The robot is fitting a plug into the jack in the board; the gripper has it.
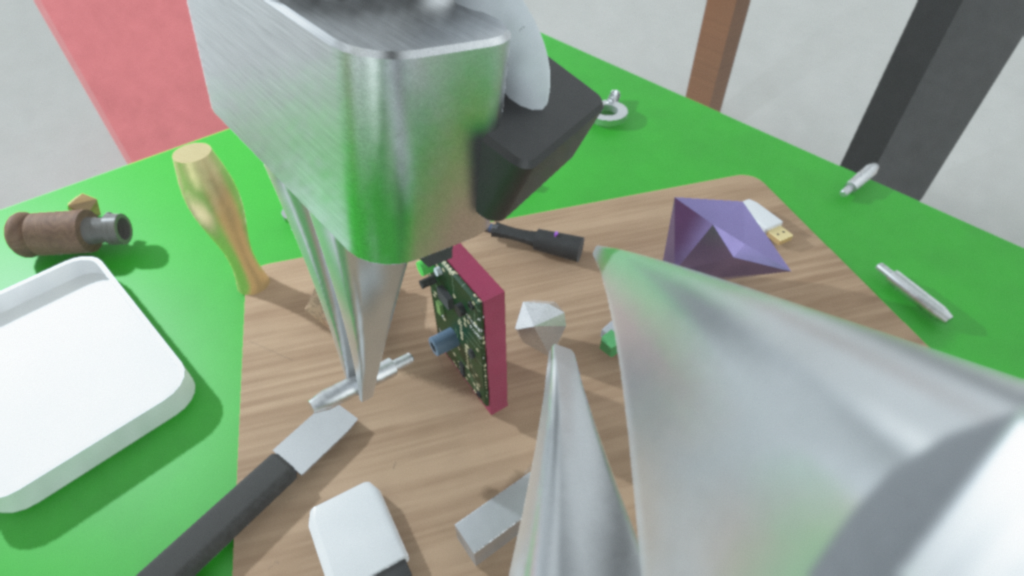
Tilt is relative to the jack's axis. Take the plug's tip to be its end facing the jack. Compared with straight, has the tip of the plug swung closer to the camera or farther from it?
farther
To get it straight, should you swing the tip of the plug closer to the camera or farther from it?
closer
